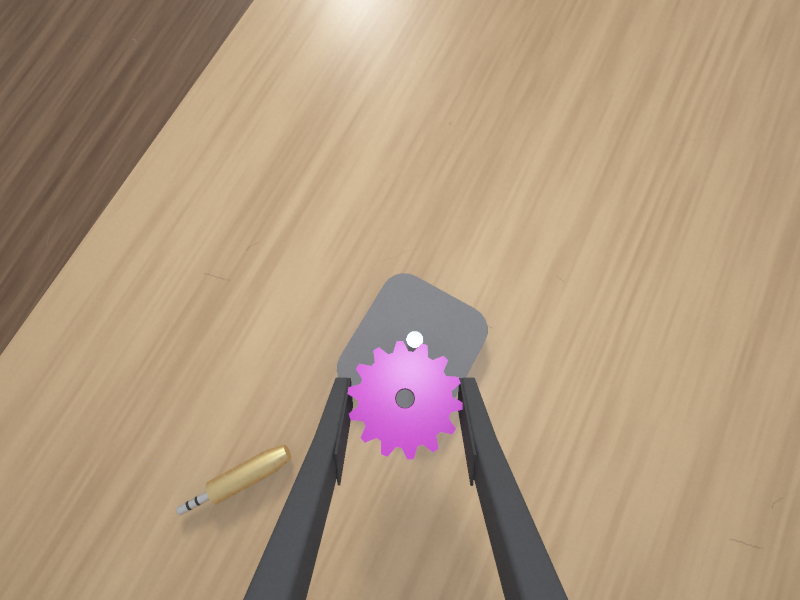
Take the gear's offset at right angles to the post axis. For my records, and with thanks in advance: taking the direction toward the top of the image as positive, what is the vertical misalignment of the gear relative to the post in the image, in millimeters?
-20.1 mm

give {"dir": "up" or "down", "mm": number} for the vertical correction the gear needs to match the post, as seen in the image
{"dir": "up", "mm": 20.1}

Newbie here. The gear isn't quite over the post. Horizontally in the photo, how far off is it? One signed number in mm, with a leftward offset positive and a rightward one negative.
+3.4 mm

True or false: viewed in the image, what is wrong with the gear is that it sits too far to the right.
False
